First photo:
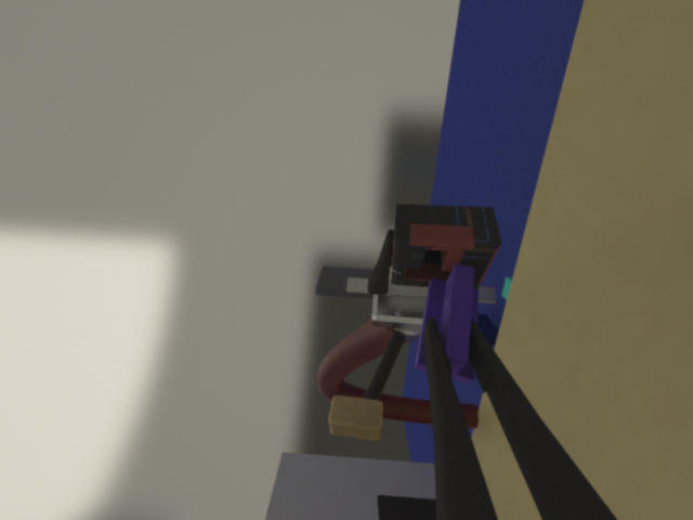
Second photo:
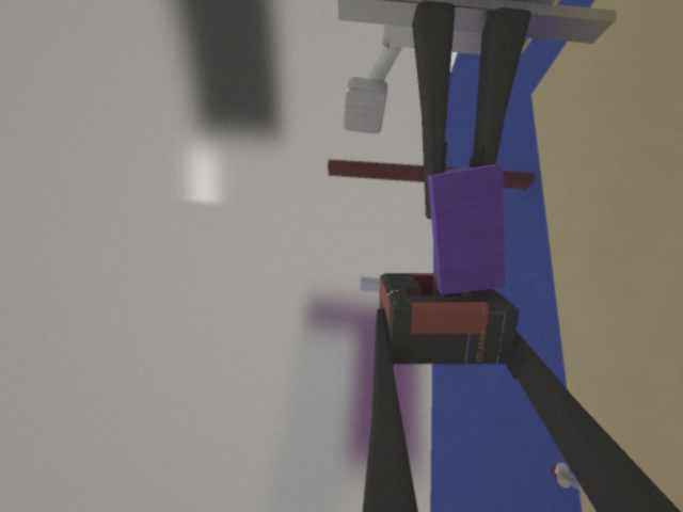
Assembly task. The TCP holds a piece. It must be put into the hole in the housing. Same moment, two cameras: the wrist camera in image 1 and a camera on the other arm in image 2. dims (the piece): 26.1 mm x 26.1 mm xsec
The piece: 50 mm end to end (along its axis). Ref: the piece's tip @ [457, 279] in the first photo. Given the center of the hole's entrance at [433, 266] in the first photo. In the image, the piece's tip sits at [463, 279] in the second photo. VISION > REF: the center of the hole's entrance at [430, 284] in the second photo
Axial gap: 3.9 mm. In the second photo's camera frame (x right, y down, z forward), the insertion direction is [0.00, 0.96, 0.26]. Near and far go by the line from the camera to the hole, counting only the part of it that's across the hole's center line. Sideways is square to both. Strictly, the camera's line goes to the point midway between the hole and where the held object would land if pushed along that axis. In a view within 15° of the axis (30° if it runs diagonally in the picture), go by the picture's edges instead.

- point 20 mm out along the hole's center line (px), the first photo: [434, 298]
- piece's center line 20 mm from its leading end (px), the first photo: [454, 310]
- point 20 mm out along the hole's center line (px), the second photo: [434, 244]
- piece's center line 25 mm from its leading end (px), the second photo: [460, 228]
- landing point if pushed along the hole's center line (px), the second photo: [462, 287]
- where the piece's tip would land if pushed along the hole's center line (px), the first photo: [456, 273]
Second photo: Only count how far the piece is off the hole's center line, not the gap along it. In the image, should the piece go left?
Yes
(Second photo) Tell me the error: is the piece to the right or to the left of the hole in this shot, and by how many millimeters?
To the right, 14.2 millimeters
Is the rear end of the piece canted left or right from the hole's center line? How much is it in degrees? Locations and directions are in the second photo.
9° left
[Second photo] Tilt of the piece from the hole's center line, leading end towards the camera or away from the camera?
away
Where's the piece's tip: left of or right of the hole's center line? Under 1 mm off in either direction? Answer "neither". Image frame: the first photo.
right
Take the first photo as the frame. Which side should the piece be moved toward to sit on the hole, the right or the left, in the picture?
left
